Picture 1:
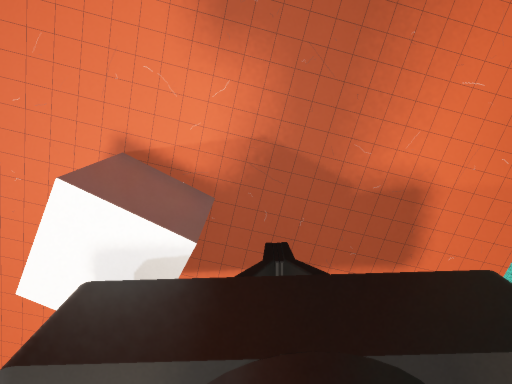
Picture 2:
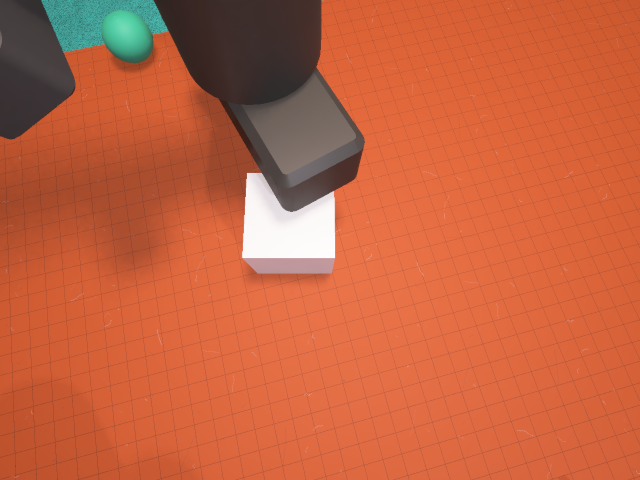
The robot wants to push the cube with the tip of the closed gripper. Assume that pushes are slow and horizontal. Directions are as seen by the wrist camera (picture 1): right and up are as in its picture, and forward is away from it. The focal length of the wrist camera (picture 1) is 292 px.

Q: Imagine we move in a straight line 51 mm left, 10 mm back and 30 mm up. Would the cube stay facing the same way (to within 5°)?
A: No

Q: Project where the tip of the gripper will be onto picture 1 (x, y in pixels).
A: [179, 200]

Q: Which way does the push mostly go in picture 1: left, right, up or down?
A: left

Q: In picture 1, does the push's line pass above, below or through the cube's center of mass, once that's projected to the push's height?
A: Above it
